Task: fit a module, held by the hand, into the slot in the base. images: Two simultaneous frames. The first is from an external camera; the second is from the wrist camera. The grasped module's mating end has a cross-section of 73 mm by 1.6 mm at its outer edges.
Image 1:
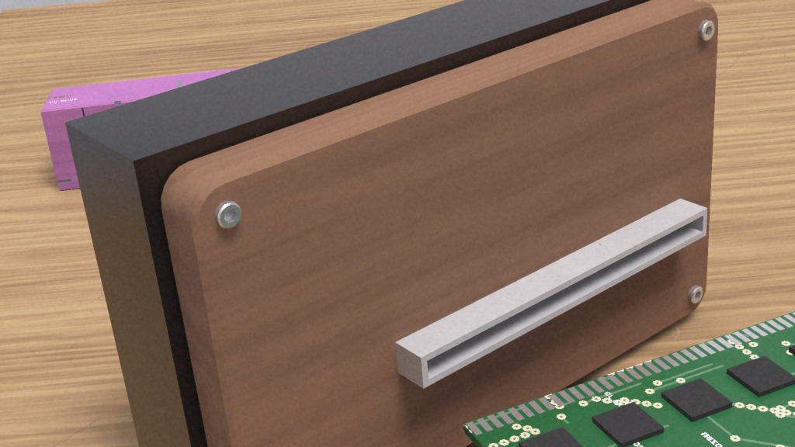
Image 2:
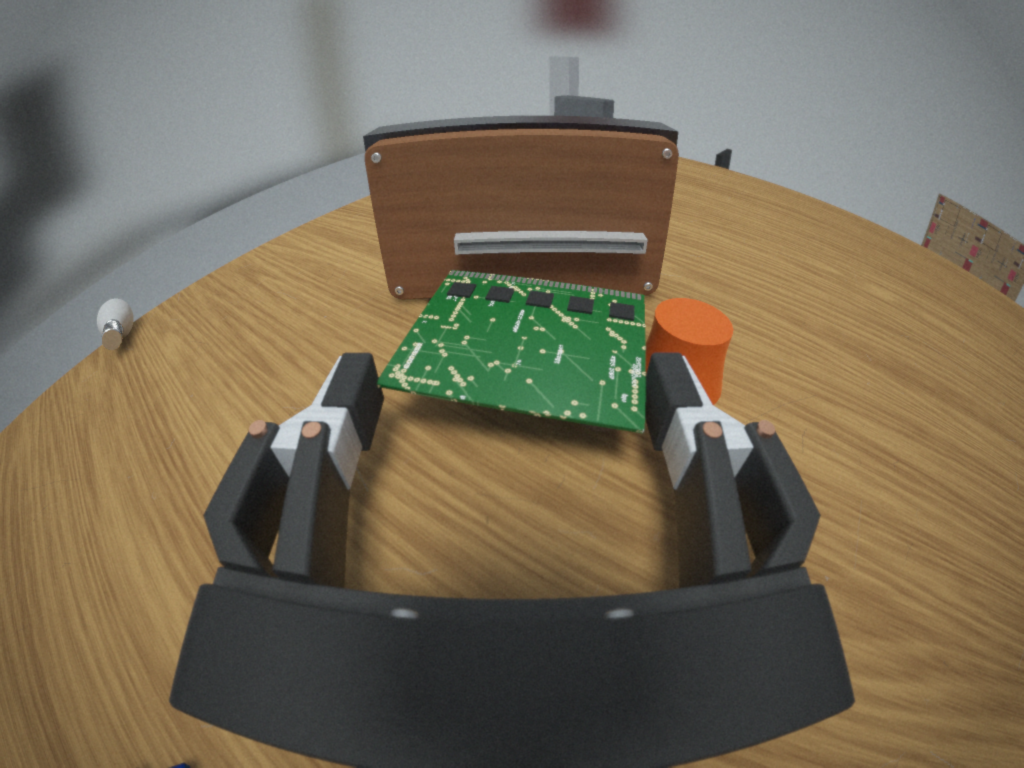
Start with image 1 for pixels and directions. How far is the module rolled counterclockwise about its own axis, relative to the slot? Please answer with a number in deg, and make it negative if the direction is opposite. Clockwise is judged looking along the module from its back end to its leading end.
-1
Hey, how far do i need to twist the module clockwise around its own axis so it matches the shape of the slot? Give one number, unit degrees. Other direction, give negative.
-1
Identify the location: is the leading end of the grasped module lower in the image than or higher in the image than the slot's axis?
Lower
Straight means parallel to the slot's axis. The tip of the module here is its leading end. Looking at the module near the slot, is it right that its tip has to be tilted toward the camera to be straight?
Yes
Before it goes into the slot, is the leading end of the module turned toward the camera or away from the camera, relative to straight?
away
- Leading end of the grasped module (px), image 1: [642, 365]
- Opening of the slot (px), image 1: [578, 290]
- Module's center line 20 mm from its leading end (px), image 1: [716, 425]
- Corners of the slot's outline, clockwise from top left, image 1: [427, 360], [703, 215], [702, 231], [428, 379]
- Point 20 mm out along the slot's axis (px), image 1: [662, 328]
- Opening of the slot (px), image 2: [552, 244]
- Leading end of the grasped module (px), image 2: [545, 281]
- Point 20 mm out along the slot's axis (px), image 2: [556, 267]
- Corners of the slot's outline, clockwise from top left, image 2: [457, 242], [644, 242], [643, 250], [458, 251]
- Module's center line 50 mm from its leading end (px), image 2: [514, 371]
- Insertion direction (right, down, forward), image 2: [0.00, -0.68, 0.73]
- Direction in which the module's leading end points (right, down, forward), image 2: [0.23, -0.68, 0.69]
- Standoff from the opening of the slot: 18.9 mm
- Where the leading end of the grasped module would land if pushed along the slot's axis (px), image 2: [542, 259]
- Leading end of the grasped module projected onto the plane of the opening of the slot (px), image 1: [564, 327]
